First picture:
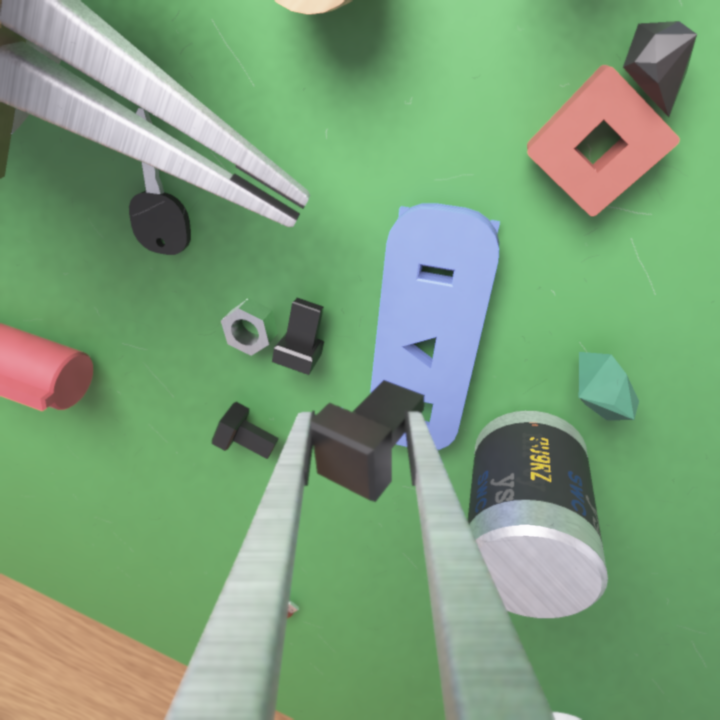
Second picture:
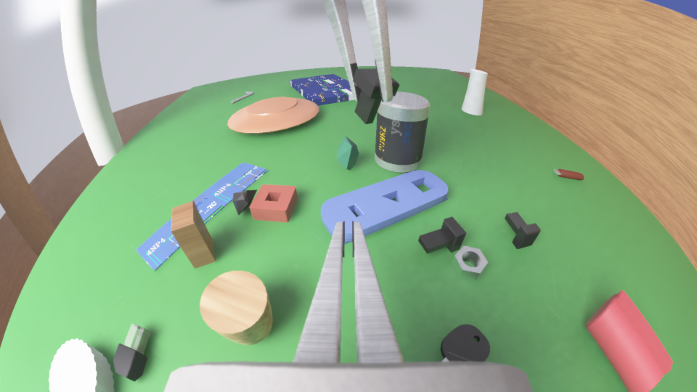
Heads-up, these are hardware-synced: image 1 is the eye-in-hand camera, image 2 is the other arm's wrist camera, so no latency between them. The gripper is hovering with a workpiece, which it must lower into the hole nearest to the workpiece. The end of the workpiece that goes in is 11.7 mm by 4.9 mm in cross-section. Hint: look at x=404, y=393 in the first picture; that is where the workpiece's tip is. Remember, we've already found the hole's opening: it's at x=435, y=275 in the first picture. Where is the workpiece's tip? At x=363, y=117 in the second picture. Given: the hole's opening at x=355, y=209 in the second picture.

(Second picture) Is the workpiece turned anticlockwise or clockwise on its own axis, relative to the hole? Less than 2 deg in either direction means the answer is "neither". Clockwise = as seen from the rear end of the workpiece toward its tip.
anticlockwise
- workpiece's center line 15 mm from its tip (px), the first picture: x=372, y=429
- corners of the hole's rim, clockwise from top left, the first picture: x=419, y=265, x=454, y=271, x=451, y=285, x=417, y=279
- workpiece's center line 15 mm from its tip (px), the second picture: x=371, y=95
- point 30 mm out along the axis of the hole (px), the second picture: x=356, y=173
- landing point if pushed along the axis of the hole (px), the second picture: x=360, y=206
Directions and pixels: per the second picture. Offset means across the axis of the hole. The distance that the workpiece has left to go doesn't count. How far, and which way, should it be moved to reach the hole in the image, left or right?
3.5 mm left
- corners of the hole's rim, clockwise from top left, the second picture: x=348, y=206, x=354, y=203, x=363, y=213, x=356, y=216
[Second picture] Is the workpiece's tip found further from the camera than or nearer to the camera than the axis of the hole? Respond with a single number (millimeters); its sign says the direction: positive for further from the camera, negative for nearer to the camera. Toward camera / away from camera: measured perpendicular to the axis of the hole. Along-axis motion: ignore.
3.7
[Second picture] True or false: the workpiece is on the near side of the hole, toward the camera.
False
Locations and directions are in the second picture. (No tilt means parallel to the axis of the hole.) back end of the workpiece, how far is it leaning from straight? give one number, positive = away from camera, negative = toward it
-13.4°
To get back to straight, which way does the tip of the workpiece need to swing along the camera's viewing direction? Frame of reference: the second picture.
Toward the camera
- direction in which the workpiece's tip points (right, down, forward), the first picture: [0.56, -0.51, 0.66]
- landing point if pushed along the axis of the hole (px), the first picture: x=437, y=288
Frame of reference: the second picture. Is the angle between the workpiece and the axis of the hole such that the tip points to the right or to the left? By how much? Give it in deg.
14.9 deg left
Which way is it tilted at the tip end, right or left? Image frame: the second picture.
left
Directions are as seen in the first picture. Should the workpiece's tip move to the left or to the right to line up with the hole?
left
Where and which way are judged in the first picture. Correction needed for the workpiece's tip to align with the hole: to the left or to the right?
left
